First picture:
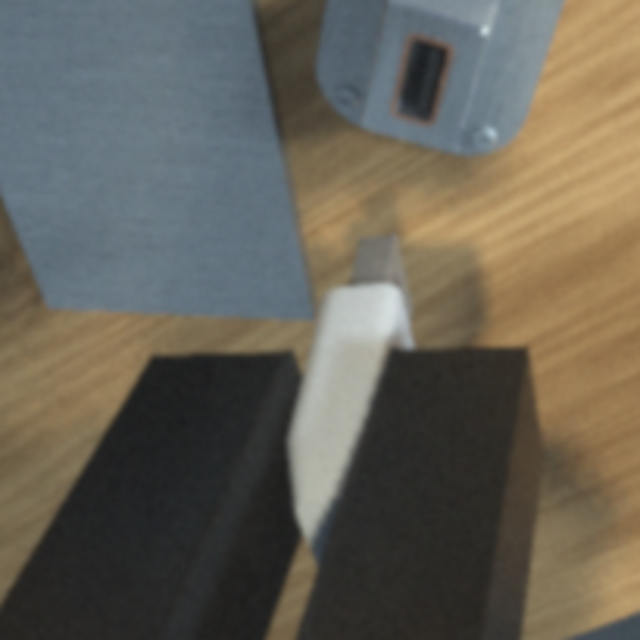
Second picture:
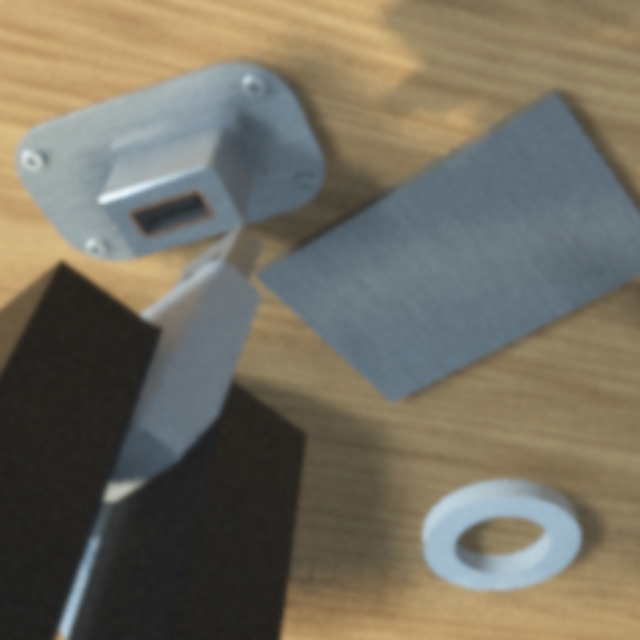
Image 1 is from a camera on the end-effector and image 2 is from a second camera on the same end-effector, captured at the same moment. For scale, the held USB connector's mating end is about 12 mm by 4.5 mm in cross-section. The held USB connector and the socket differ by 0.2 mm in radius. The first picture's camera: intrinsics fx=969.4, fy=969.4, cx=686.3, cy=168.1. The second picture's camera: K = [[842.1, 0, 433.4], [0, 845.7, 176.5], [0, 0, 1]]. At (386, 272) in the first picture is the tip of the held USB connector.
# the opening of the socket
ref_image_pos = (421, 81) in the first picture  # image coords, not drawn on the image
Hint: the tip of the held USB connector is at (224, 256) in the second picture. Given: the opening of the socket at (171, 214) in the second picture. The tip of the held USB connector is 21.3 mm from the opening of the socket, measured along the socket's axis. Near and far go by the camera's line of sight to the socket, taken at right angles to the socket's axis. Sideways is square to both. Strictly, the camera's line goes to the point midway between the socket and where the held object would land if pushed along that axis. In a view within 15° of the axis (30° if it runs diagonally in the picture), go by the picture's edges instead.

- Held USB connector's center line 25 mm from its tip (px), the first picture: (359, 427)
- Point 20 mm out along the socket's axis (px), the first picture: (385, 167)
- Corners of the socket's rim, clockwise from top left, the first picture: (412, 37), (449, 48), (430, 123), (394, 113)
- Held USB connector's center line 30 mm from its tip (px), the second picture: (152, 406)
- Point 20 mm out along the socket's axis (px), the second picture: (143, 293)
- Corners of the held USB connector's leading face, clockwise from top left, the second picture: (184, 266), (242, 223), (264, 245), (207, 287)
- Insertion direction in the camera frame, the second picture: [-0.05, -0.55, 0.83]
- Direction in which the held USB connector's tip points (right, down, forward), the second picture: [0.05, -0.48, 0.88]
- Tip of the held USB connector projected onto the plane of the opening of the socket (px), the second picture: (245, 173)
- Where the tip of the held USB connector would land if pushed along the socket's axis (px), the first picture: (422, 173)
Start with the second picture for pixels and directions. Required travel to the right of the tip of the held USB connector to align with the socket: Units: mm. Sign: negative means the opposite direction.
-9.4
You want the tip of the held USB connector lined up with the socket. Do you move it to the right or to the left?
Left
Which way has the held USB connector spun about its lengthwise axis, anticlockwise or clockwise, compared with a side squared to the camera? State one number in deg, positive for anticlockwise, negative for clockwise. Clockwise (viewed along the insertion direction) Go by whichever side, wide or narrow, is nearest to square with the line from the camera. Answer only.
-23
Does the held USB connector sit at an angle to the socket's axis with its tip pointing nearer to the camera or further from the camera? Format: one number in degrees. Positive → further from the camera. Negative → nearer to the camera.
3
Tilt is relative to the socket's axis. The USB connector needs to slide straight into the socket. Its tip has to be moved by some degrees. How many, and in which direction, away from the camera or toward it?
3 degrees, toward the camera.
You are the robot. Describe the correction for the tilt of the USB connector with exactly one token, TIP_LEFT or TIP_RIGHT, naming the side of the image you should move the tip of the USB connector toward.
TIP_LEFT
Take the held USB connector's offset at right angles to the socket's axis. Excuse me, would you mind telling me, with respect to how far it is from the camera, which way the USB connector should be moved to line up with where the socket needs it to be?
Farther from the camera
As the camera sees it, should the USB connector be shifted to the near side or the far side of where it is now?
the far side
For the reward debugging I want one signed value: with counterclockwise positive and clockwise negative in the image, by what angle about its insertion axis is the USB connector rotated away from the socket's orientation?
21°
